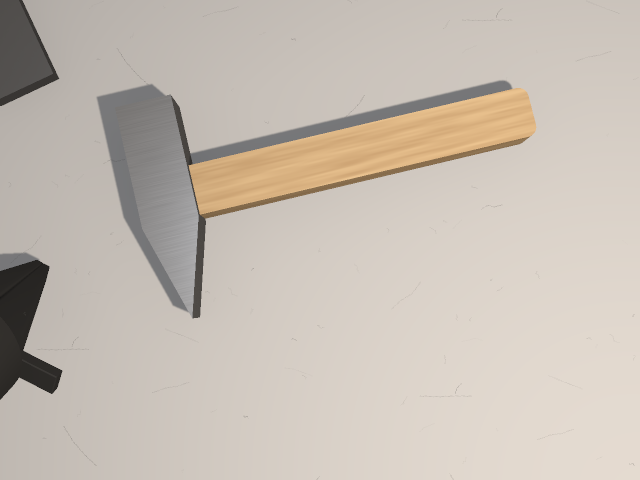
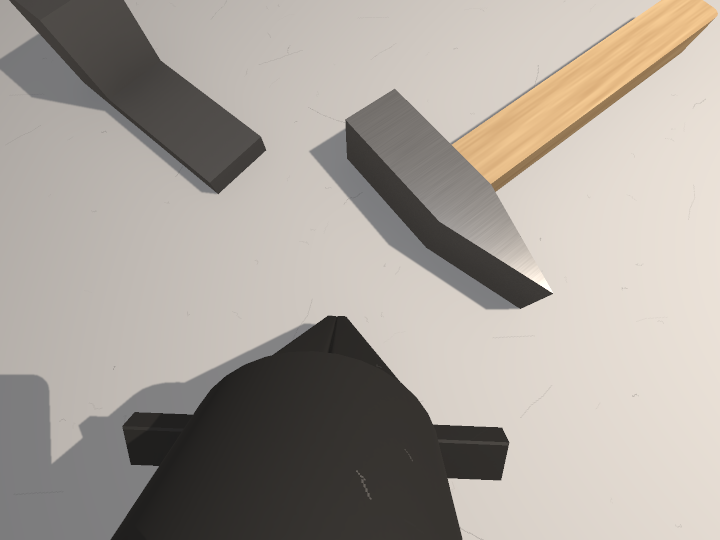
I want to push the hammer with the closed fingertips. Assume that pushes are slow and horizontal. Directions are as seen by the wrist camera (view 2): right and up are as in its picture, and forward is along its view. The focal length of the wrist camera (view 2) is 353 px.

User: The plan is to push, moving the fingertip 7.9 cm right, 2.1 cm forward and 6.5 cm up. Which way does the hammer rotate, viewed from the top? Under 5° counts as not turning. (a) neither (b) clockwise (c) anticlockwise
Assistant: c
